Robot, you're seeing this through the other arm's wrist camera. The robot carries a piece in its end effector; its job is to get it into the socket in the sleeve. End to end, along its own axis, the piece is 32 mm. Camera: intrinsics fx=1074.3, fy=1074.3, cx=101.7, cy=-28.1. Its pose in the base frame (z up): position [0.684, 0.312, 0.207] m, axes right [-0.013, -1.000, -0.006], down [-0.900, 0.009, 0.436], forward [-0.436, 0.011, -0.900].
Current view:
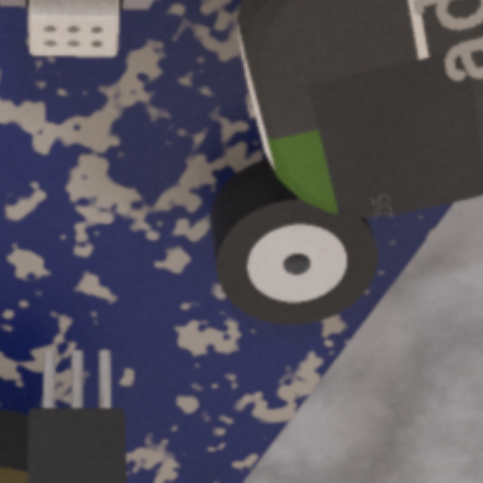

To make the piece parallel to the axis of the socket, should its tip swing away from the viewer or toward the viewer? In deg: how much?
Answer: 1 degree toward

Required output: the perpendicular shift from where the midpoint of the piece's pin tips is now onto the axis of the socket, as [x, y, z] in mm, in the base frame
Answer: [7.6, 1.0, 3.3]

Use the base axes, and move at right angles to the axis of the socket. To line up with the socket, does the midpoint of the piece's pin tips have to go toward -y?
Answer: no

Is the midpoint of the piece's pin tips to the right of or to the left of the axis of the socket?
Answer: right

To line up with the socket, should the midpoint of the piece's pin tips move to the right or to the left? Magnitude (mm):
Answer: 1 mm left

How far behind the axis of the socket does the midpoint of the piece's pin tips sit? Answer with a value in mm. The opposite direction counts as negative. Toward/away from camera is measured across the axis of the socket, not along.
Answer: 8

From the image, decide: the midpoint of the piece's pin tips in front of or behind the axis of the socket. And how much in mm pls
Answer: 8 mm behind

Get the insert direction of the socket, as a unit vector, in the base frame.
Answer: [0.39, 0.00, -0.92]
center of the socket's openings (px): (73, 37)
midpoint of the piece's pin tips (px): (77, 357)
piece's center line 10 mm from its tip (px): (76, 438)
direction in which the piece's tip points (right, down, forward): [-0.01, -0.75, 0.66]
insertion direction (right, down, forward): [0.00, -0.76, 0.65]
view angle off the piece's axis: 68 degrees

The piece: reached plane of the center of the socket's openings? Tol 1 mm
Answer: no
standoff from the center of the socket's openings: 45 mm
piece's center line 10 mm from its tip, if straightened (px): (75, 438)
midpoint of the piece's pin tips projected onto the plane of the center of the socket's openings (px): (81, 70)
